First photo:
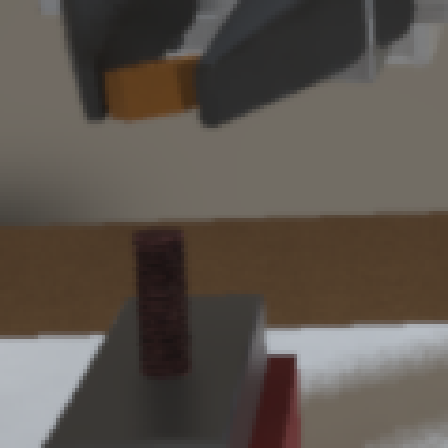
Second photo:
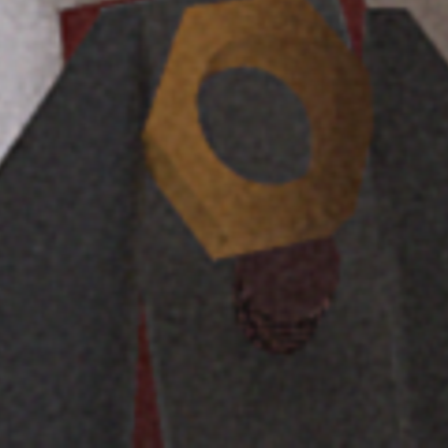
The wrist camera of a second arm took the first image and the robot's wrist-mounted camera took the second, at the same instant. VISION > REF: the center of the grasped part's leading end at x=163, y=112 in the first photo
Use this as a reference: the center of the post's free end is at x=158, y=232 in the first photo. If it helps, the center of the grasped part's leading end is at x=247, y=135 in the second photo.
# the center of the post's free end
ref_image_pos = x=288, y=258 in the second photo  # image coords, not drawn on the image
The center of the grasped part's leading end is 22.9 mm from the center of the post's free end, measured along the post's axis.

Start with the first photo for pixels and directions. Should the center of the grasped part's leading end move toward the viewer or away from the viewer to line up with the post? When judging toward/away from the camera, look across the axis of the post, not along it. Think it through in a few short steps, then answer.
Lower end at x=163, y=112, post at x=158, y=232
Gap along the axis ≈ 22.9 mm
Pushed straight on, it lands at x=170, y=239
Its miss has a component of 7.6 px toward the viewer
Scale that way ≈ 1.25 px/mm
Offset = 7.6 / 1.25 = 6.1 mm
Answer: Away
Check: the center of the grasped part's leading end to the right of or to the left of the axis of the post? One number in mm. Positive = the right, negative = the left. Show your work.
Lower end at x=163, y=112, post at x=158, y=232
Gap along the axis ≈ 22.9 mm
Pushed straight on, it lands at x=170, y=239
Its miss has a component of 12.2 px to the right
Scale that way ≈ 5.61 px/mm
Offset = 12.2 / 5.61 = 2.2 mm
Answer: +2.2
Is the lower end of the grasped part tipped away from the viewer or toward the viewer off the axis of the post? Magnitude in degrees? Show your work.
If it were straight, the grasped part would be seen about 82° from end-on
It's seen about 85° from end-on
Its upper end leans 85 - 82 = 3° away from the viewer, so its lower end points toward the viewer
Answer: Toward, 3°
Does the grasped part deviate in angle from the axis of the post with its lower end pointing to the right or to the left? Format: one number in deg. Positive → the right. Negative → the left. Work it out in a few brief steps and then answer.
Lower end at x=163, y=112
10 mm back along its center line: x=152, y=55
If it were straight, that would be at x=159, y=54
The difference has a component of 7.7 px to the left
At about 5.83 px/mm, that's 7.7 / 5.83 = 1.3 mm
Its upper end leans asin(1.3 / 10) = 7° that way, so its lower end points to the right
Answer: +7
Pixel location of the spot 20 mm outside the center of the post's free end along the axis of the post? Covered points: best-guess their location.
x=151, y=123
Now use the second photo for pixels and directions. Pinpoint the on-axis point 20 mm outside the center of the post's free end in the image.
x=300, y=212
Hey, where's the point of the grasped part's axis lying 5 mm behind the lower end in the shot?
x=258, y=118
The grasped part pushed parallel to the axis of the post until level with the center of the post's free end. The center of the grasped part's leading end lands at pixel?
x=242, y=198
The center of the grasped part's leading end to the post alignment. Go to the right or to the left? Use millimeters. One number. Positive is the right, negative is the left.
+4.0
